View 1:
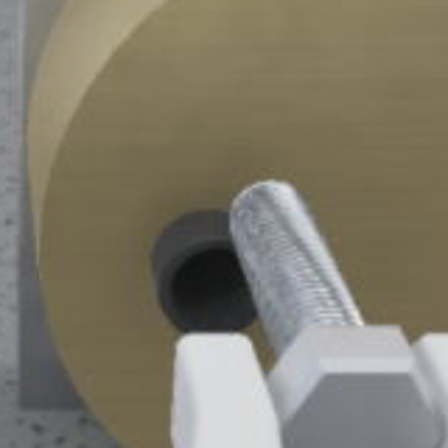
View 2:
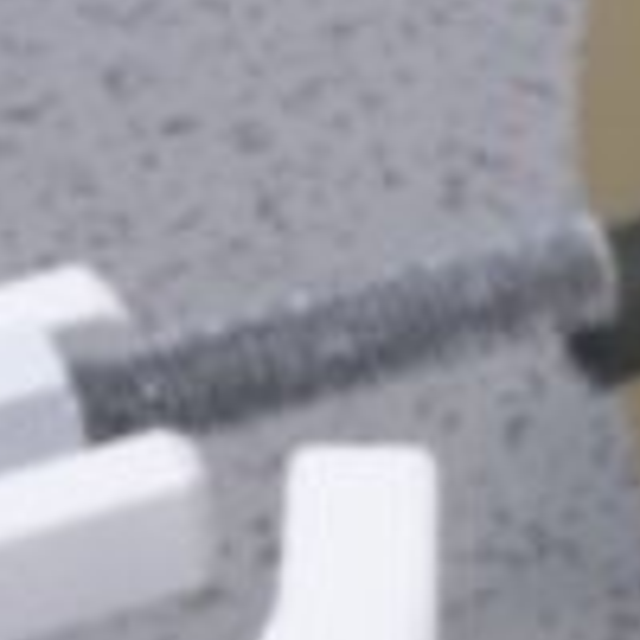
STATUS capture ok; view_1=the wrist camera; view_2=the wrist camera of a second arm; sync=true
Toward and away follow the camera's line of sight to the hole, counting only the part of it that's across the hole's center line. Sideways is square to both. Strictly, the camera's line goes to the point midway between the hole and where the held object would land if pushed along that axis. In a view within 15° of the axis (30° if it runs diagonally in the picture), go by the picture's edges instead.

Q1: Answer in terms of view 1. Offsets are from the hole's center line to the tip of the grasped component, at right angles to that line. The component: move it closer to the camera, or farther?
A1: Farther
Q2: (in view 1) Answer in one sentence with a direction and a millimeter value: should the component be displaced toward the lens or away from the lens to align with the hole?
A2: It should be displaced 7 mm away from the lens.
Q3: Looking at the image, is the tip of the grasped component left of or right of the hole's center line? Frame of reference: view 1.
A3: right
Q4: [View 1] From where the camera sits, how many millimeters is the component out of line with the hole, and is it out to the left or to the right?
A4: 9 mm, to the right
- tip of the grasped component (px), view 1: [267, 216]
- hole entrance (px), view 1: [214, 289]
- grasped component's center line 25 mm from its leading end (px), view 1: [302, 300]
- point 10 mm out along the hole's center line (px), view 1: [225, 323]
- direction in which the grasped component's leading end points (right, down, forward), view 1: [0.01, -0.47, 0.88]
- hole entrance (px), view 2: [576, 316]
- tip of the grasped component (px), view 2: [596, 266]
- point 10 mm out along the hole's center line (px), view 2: [473, 346]
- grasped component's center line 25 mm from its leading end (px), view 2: [325, 345]
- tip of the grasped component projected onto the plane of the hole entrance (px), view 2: [598, 265]
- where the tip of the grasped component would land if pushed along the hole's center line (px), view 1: [267, 216]
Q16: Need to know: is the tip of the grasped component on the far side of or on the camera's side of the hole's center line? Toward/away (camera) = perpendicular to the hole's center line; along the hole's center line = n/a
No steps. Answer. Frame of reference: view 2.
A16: camera's side
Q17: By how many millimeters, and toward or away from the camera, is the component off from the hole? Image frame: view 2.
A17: 11 mm toward the camera.
